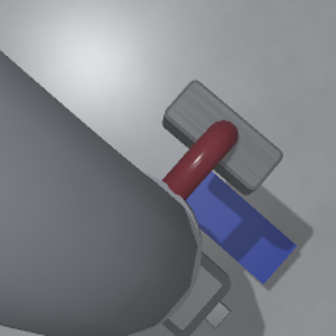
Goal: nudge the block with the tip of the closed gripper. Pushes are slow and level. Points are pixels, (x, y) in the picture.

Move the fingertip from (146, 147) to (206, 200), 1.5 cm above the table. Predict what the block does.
It slides along with almost no turn.
